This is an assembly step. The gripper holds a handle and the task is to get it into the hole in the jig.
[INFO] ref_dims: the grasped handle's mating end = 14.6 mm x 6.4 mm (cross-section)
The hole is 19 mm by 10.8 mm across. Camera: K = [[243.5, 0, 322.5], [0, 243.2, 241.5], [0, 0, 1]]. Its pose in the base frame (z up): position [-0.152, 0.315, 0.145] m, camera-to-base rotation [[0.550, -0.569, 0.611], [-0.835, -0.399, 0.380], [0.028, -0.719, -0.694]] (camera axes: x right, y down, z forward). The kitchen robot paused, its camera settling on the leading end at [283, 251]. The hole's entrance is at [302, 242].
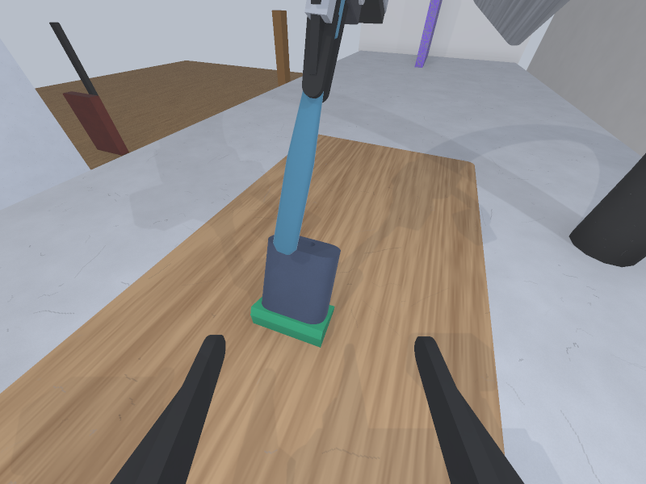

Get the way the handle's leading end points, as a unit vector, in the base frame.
[-0.40, -0.02, -0.92]
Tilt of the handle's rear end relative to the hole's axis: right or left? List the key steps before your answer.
Leading end at [283, 251]
50 mm back along its center line: [299, 164]
If it were straight, that would be at [295, 162]
The difference has a component of 5.2 px right
At about 1.99 px/mm, that's 5.2 / 1.99 = 2.6 mm
Its rear end leans asin(2.6 / 50) = 3° that way, so its leading end points left
Final answer: Right
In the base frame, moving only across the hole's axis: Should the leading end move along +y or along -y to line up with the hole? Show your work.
Move right ≈ 10.7 mm, along [0.53, -0.83, -0.15]
Move to the far side ≈ 29.1 mm, along [0.73, 0.54, -0.41]
y: 10.7 × -0.83 + 29.1 × 0.54 = 6.8 mm
Final answer: +y
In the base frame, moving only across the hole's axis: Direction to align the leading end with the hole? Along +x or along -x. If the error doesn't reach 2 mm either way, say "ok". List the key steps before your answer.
Move right ≈ 10.7 mm, along [0.53, -0.83, -0.15]
Move to the far side ≈ 29.1 mm, along [0.73, 0.54, -0.41]
x: 10.7 × 0.53 + 29.1 × 0.73 = 26.9 mm
Final answer: +x
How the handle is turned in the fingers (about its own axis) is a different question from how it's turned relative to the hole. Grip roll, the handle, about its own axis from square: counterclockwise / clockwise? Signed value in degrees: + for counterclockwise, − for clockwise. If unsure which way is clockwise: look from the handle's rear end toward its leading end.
0
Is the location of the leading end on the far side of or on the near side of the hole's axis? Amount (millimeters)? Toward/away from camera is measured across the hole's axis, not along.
29.1 mm to the near side
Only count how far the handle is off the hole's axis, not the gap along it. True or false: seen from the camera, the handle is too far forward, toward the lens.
True
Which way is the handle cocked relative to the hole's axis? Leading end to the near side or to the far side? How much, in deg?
4 degrees to the far side
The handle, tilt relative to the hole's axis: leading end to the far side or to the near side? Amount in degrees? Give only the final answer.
4 degrees to the far side
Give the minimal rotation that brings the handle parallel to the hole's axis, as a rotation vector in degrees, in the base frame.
[-4, 2, 2]
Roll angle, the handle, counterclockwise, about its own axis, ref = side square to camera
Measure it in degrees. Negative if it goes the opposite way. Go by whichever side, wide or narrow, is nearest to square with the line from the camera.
-23
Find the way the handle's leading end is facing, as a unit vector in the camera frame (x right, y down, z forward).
[-0.22, 0.89, 0.39]
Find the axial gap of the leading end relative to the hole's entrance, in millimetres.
2.9
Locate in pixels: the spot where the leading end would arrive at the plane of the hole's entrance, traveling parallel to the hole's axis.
[283, 256]
